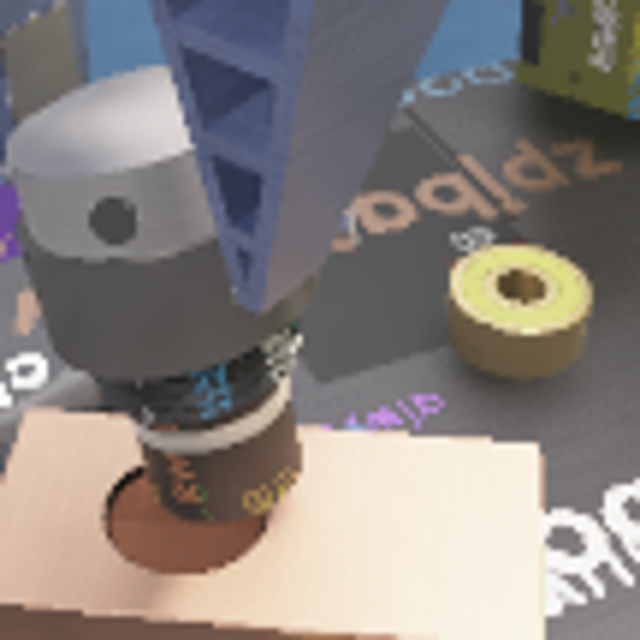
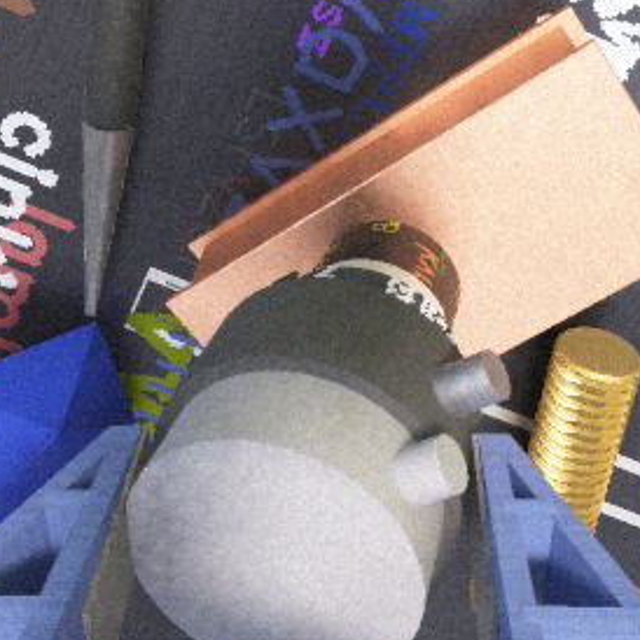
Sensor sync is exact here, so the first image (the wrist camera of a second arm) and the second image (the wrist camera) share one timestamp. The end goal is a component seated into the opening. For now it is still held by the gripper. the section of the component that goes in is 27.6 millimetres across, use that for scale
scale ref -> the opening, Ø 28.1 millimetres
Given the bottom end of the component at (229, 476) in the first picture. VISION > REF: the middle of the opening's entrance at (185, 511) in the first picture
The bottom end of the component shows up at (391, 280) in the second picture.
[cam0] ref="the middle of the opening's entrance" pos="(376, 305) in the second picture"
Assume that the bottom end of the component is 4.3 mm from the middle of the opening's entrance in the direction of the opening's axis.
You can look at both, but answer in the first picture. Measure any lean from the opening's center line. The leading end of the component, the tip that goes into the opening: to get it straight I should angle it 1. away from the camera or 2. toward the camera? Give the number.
1
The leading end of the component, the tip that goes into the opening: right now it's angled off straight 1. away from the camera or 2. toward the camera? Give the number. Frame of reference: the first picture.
2
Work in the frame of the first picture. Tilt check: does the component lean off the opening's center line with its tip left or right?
right
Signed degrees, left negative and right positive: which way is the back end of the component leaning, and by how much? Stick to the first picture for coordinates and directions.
-10.2°
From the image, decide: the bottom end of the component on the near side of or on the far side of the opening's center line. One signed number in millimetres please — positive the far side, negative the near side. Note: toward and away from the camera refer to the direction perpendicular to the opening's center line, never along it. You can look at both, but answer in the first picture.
3.9
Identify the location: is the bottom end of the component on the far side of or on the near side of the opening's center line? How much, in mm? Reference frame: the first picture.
far side, 3.9 mm
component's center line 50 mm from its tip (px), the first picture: (161, 228)
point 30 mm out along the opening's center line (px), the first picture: (176, 384)
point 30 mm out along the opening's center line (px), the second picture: (375, 400)
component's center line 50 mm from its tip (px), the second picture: (315, 459)
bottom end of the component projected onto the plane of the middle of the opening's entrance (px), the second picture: (391, 269)
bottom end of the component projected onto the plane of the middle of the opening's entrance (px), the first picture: (229, 493)
